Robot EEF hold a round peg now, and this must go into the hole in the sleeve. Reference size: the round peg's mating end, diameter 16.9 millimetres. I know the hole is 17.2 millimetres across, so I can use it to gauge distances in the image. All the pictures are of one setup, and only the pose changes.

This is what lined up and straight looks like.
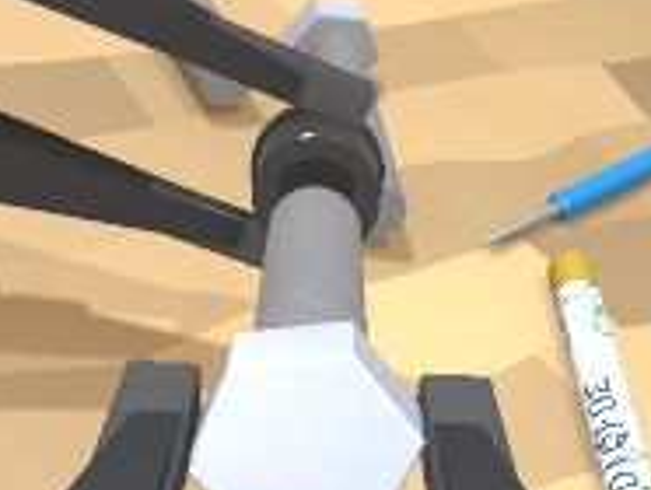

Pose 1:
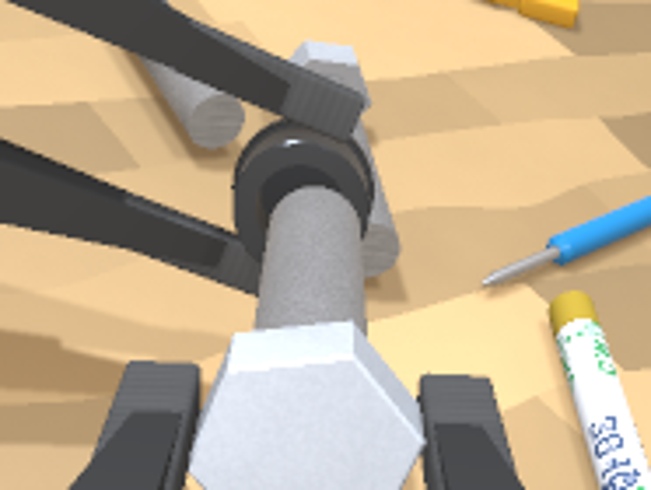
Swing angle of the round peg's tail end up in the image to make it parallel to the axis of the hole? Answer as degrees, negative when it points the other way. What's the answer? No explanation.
5

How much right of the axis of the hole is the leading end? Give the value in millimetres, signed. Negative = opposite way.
2.6

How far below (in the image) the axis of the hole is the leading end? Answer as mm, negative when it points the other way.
2.8
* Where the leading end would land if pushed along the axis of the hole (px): (315, 225)

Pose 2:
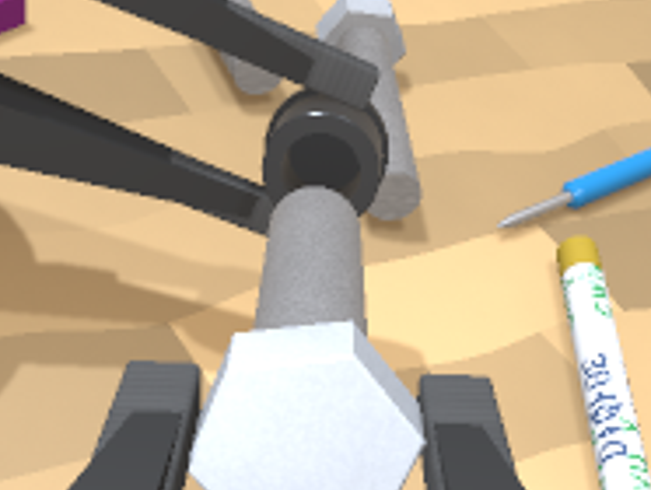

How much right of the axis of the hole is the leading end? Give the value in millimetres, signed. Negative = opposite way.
1.7
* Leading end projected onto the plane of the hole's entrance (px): (329, 173)

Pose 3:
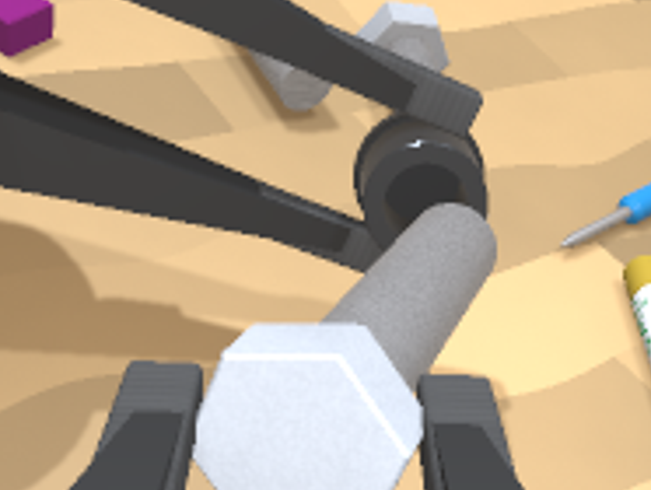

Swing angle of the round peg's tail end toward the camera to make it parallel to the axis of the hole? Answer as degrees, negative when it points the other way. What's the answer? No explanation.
-7

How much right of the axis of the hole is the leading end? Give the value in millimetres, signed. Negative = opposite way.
2.8

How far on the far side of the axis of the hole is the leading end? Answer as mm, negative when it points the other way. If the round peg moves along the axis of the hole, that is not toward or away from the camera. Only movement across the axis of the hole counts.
1.0
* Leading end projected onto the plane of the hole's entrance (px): (440, 206)

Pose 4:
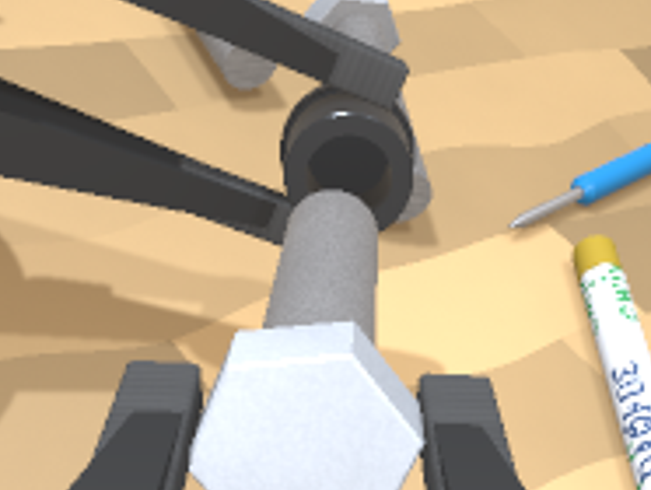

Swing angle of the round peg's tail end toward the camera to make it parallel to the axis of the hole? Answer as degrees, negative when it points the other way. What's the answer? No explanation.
-1

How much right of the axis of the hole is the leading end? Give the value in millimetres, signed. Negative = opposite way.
-3.4

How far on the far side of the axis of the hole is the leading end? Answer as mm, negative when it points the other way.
4.9
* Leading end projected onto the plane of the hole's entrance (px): (332, 202)

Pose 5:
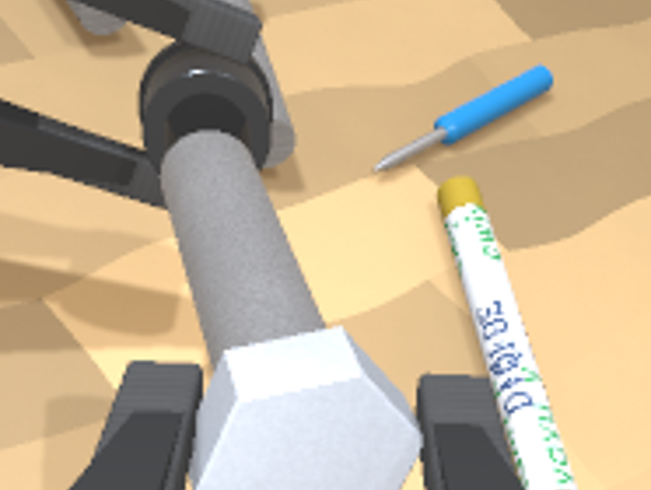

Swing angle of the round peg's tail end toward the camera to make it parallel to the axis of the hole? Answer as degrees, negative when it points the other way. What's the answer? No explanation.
5

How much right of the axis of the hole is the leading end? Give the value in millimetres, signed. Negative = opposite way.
-0.1

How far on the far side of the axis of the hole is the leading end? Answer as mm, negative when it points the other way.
-2.6
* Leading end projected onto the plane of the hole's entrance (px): (206, 123)

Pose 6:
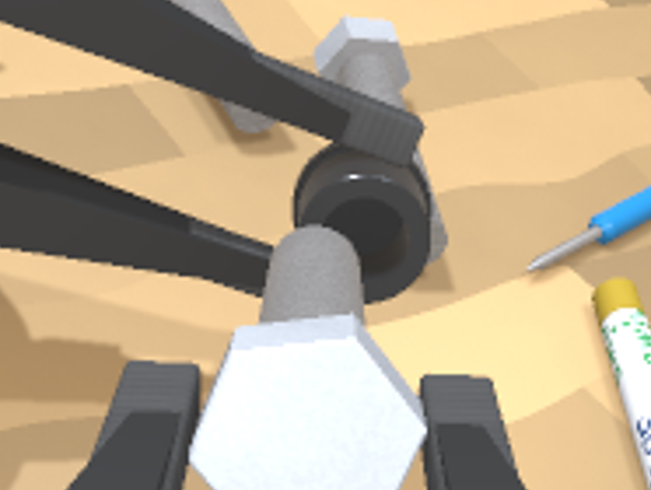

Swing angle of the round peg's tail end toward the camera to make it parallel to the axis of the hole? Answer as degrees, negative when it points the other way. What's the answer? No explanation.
-6

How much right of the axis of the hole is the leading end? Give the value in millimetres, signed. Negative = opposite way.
-9.4

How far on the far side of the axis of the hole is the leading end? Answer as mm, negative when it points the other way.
3.4
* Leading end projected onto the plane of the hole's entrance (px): (315, 259)

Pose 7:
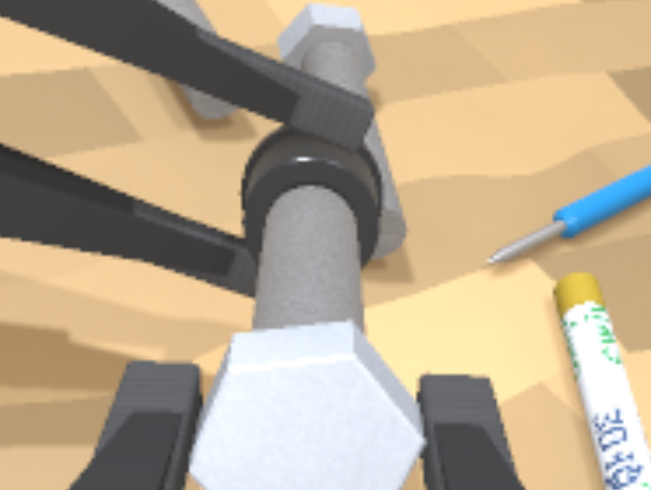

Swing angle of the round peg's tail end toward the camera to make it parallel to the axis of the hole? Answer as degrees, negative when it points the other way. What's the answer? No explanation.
0

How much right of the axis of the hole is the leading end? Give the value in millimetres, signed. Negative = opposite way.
0.0

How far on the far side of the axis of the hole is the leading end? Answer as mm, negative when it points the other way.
-0.2
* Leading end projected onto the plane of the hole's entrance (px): (311, 225)
